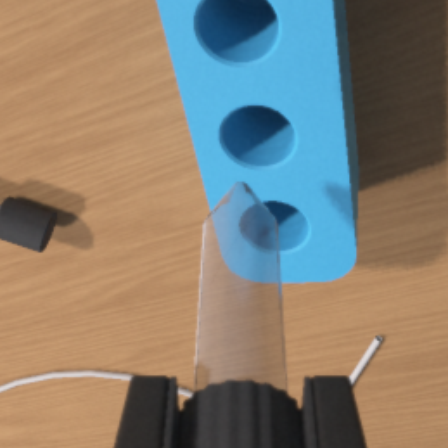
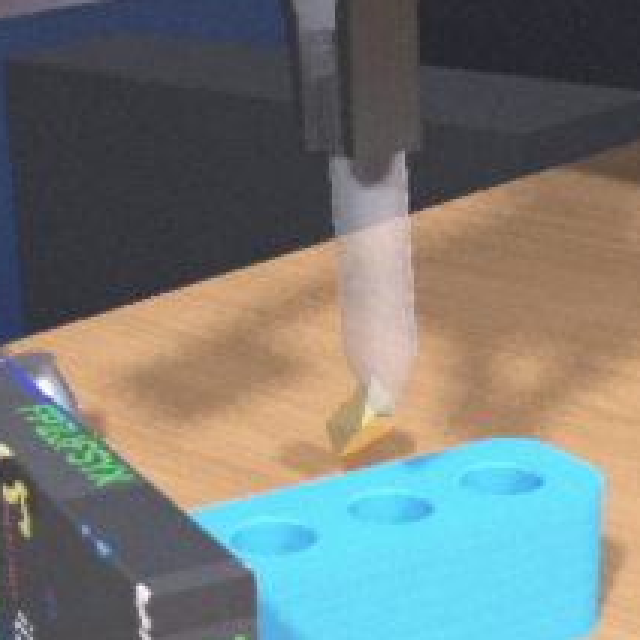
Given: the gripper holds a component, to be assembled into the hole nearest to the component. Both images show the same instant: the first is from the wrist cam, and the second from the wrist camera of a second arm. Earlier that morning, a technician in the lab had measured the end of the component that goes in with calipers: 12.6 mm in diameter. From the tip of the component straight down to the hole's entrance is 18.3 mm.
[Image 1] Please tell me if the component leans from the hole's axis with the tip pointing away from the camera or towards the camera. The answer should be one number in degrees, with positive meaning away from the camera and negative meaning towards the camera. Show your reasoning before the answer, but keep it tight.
If it were straight, the component would be seen about 40° from end-on
It's seen about 38° from end-on
Its tail end leans 40 - 38 = 2° towards the camera, so its tip points away from the camera
=> 2
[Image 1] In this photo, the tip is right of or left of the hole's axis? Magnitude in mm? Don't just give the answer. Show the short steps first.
Tip at (240, 188), hole at (258, 138)
Gap along the axis ≈ 18.3 mm
Pushed straight in, it lands at (254, 131)
Its miss has a component of 5.3 px left
Scale that way ≈ 4.96 px/mm
Offset = 5.3 / 4.96 = 1.1 mm
=> left, 1.1 mm
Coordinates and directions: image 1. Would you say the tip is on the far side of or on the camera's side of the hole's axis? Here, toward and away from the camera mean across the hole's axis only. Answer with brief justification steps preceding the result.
Image 1: tip at (240, 188), hole at (258, 138)
Image 2: tip at (384, 414), hole at (389, 506)
Let g be the gap along the axis, d the offset away from image 1's camera, and s the offset to the right in image 1
s ≈ -1.1 mm
In image 1 it looks 9.5 mm out along the axis: 0.58 g + 0.82 d + 0.01 s = 9.5
In image 2 it looks 16.2 mm out along the axis: 0.92 g + 0.09 d + 0.39 s = 16.2
Solving: g = 18.2 mm, d = -1.3 mm
=> camera's side
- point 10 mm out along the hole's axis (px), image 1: (251, 168)
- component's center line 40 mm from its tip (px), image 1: (240, 371)
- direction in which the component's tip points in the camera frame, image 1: [0.00, -0.62, 0.78]
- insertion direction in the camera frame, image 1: [0.15, -0.62, 0.77]
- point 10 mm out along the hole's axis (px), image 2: (390, 455)
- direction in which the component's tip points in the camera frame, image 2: [0.10, 0.96, 0.26]
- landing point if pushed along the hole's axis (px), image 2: (383, 509)
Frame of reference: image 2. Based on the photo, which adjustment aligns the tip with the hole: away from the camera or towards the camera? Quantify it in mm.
away, 1.4 mm
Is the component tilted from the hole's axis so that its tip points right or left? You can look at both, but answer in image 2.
right
